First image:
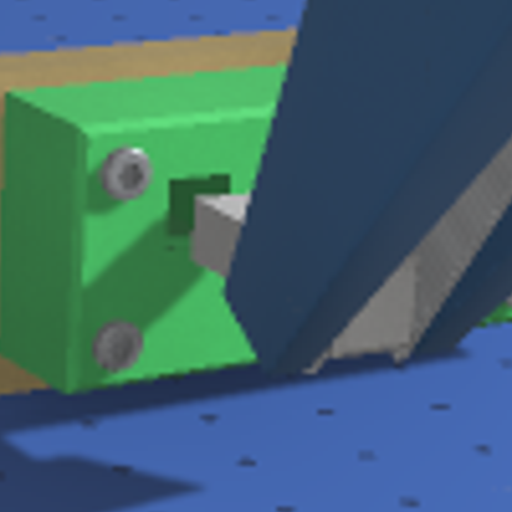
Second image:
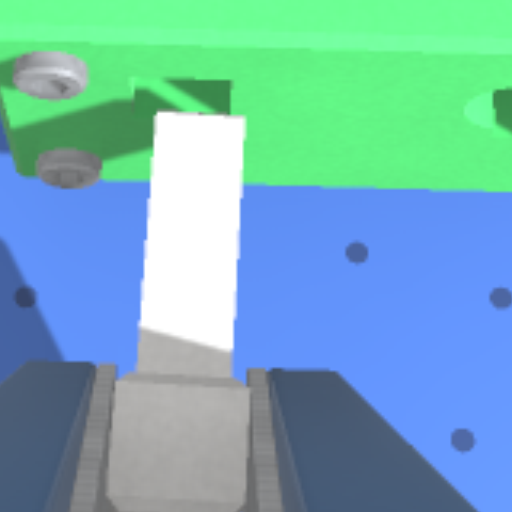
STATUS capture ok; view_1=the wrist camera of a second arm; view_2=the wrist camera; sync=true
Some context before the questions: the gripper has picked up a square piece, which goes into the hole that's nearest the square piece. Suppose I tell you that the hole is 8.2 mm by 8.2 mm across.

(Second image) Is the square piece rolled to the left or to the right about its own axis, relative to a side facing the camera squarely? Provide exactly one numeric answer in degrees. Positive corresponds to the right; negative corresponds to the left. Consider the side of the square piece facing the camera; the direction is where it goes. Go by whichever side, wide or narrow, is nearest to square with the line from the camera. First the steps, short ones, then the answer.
Across its tip, its midline runs from x=156, y=125 to x=243, y=131
Square to the camera, that would run from x=156, y=125 to x=243, y=131
So it's rolled about 0°
So: 0
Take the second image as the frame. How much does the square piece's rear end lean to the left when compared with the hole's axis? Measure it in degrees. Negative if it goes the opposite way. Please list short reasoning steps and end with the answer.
Tip at x=200, y=128
30 mm back along its center line: x=176, y=495
If it were straight, that would be at x=187, y=495
The difference has a component of 11.8 px to the left
At about 13.3 px/mm, that's 11.8 / 13.3 = 0.9 mm
Its rear end leans asin(0.9 / 30) = 2° that way, so its tip points to the right
So: 2
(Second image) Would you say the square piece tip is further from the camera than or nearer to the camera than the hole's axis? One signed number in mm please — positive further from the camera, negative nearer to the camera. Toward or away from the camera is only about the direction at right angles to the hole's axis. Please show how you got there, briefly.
The second image: tip at x=200, y=128, hole at x=181, y=99
The first image: tip at x=219, y=225, hole at x=198, y=211
Let g be the gap along the axis, d the offset away from the second image's camera, and s the offset to the right in the second image
s ≈ 1.7 mm
In the second image it looks 2.3 mm out along the axis: 0.91 g + 0.41 d = 2.3
In the first image it looks 0.4 mm across the axis (down is positive): 0.9 d - 0.45 s = 0.4
Solving: g = 1.9 mm, d = 1.3 mm
So: 1.3
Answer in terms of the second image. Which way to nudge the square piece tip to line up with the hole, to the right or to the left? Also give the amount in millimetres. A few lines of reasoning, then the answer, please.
Tip at x=200, y=128, hole at x=181, y=99
Gap along the axis ≈ 2.0 mm
Pushed straight in, it lands at x=200, y=106
Its miss has a component of 20.0 px to the right
Scale that way ≈ 12.08 px/mm
Offset = 20.0 / 12.08 = 1.7 mm
So: left, 1.7 mm
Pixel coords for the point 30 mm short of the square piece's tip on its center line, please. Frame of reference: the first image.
x=370, y=304
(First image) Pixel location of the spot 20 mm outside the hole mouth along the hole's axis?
x=300, y=261
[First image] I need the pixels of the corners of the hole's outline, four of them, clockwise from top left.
x=169, y=180, x=230, y=172, x=226, y=242, x=165, y=250
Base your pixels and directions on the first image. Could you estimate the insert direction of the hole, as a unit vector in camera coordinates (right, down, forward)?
[-0.58, -0.33, 0.74]
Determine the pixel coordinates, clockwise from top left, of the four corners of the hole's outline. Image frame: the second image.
x=129, y=77, x=231, y=80, x=229, y=120, x=133, y=118
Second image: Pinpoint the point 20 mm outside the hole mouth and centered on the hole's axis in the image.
x=171, y=335
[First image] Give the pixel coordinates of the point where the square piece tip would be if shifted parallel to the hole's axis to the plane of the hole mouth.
x=209, y=220
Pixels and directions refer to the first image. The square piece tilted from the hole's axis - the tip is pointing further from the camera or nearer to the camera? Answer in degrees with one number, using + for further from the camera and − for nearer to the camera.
1
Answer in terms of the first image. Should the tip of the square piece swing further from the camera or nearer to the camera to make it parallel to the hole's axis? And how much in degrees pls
nearer, 1 deg
